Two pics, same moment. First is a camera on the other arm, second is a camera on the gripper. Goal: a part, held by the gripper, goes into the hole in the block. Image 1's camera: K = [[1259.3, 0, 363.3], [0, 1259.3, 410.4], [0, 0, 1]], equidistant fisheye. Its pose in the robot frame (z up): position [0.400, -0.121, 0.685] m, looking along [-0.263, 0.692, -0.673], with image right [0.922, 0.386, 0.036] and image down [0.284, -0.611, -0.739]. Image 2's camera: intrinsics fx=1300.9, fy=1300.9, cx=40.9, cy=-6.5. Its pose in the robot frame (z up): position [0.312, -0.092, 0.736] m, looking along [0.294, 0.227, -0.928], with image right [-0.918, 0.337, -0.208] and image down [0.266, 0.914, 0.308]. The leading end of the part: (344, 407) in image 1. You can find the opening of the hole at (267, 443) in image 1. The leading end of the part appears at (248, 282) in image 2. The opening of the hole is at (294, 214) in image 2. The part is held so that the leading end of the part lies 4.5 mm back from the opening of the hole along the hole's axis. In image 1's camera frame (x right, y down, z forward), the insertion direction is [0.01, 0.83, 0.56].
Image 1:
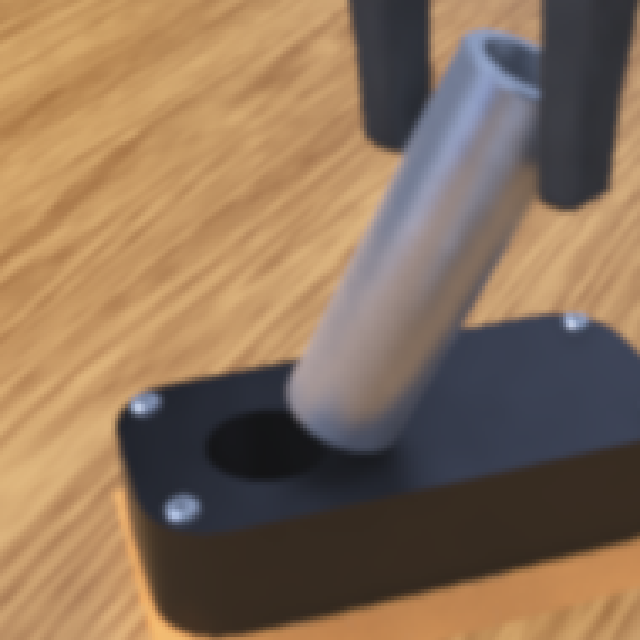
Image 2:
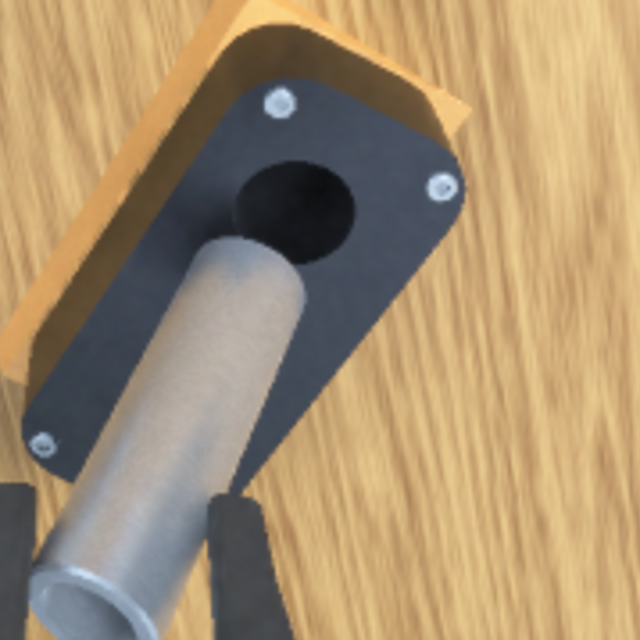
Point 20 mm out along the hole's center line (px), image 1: (259, 319)
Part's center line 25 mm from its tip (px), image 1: (418, 271)
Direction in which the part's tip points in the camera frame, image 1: [-0.38, 0.69, 0.61]
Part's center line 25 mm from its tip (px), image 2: (187, 411)
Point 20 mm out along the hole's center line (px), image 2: (310, 296)
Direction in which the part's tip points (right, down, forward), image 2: [0.44, -0.51, 0.74]
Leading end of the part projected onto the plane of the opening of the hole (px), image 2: (246, 264)
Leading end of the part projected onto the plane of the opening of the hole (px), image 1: (345, 433)

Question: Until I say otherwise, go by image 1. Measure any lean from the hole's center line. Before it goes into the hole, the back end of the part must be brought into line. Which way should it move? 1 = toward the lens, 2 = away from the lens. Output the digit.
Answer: 2

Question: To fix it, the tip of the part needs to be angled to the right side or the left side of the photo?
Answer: It needs to be angled to the right side.

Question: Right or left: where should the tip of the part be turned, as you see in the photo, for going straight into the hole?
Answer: right

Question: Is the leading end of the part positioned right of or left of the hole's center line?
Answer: Right

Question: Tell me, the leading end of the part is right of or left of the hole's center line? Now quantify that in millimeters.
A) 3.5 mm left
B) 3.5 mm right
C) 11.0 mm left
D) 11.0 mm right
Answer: D

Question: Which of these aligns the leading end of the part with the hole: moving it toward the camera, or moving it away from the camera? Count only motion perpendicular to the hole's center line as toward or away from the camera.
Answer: Toward

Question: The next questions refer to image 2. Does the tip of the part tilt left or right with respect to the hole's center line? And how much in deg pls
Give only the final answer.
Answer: 24° right

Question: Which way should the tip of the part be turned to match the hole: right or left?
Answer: Left
